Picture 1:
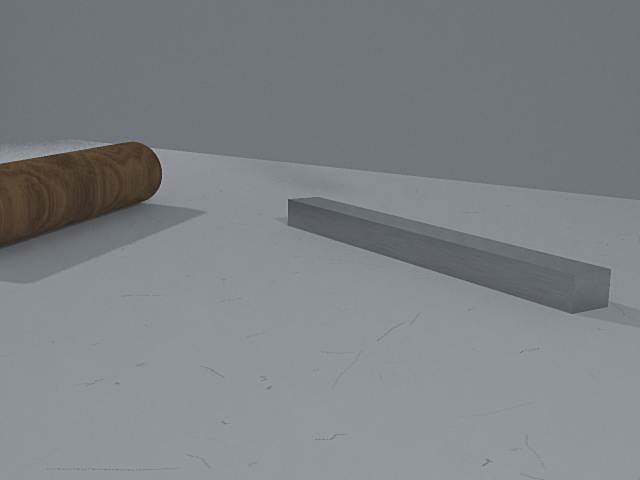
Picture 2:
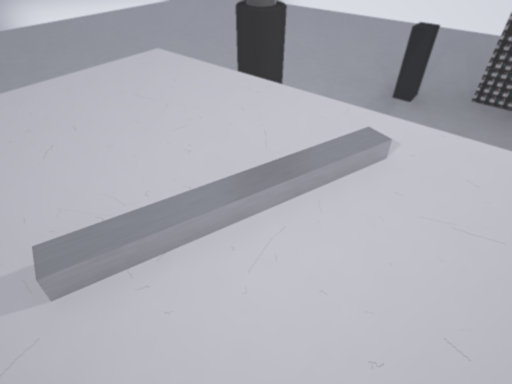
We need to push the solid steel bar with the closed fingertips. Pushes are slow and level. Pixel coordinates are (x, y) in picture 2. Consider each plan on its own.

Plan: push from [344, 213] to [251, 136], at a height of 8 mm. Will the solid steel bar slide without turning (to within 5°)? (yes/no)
no

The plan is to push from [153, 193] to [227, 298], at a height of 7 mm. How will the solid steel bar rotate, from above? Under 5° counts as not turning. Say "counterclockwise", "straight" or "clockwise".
counterclockwise

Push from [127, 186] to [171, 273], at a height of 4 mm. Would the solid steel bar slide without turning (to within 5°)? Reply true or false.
false

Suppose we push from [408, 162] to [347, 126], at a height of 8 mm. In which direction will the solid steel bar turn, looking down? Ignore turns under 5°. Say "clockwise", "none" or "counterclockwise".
counterclockwise

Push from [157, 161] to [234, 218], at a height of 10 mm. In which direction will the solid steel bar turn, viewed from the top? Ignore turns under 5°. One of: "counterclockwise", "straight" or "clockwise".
counterclockwise

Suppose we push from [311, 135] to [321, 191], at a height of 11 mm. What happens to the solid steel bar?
It slides, and turns clockwise by about 25° (seen from above).

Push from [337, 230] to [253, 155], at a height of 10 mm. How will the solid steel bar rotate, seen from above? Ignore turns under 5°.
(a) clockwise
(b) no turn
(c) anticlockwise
c
